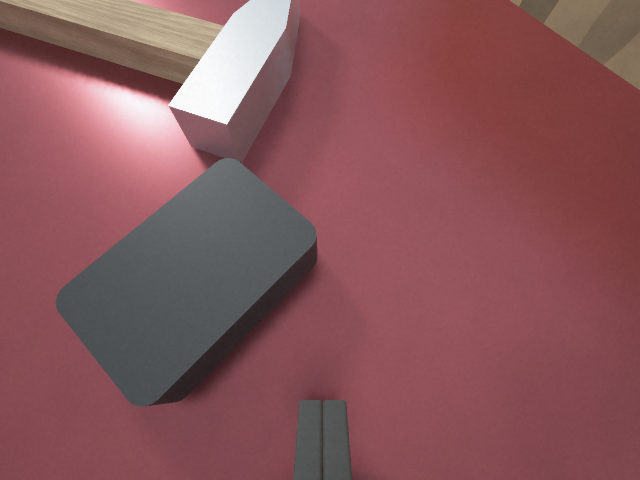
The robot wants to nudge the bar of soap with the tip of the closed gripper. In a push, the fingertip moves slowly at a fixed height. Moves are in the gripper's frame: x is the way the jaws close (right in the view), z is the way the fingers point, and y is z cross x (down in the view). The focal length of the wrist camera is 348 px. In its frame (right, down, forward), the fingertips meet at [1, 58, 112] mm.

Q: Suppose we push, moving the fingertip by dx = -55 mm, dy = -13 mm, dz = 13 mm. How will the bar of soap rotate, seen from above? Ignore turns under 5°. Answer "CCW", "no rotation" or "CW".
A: CW
